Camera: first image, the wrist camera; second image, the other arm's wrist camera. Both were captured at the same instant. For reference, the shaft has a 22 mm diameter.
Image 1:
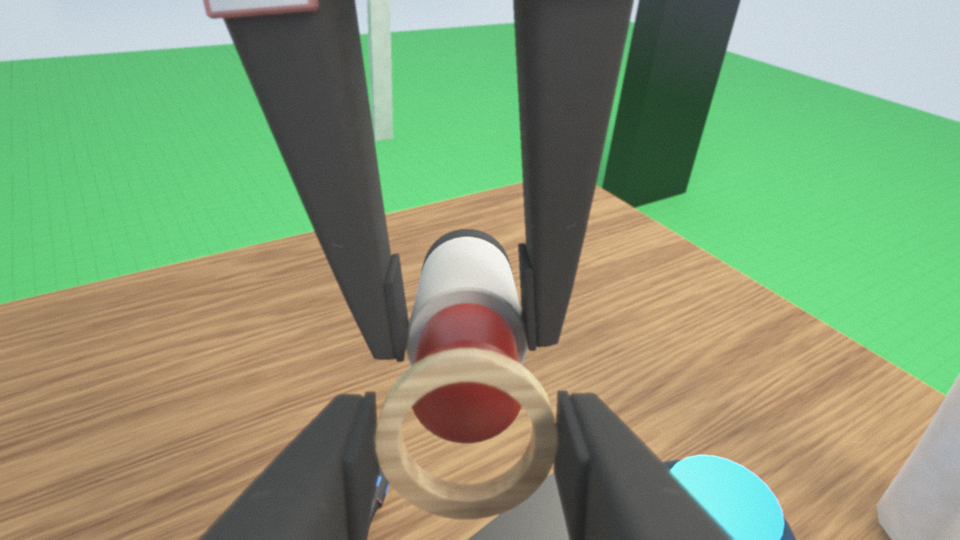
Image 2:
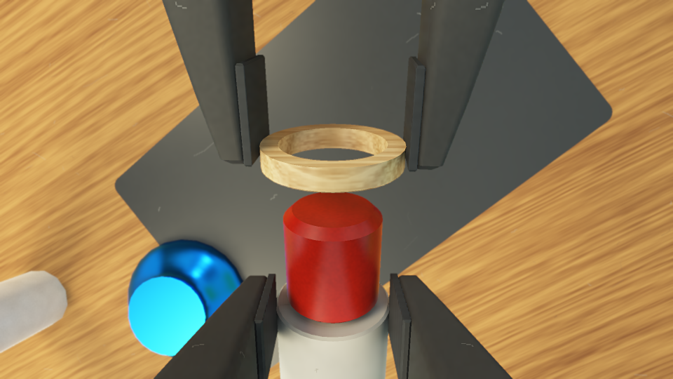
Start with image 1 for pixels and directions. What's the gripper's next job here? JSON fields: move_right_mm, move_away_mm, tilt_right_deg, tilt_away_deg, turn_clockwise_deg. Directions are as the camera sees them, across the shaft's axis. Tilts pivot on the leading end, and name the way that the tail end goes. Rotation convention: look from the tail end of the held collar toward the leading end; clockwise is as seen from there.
{"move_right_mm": 0.0, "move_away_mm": 0.0, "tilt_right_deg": 0, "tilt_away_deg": 0, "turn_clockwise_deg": 0}
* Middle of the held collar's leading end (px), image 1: (466, 427)
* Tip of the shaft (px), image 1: (466, 398)
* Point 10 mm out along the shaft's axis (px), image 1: (466, 427)
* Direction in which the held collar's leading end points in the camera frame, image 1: [-0.02, -0.29, 0.96]
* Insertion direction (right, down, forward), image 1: [-0.02, -0.29, 0.96]
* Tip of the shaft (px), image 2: (332, 207)
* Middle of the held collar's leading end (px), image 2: (332, 164)
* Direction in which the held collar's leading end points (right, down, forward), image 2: [0.00, 0.92, 0.40]
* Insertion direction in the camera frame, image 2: [0.00, 0.92, 0.40]
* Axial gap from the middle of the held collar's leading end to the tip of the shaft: 10 mm
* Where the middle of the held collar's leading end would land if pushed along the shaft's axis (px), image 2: (332, 207)
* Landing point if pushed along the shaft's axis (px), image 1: (466, 398)
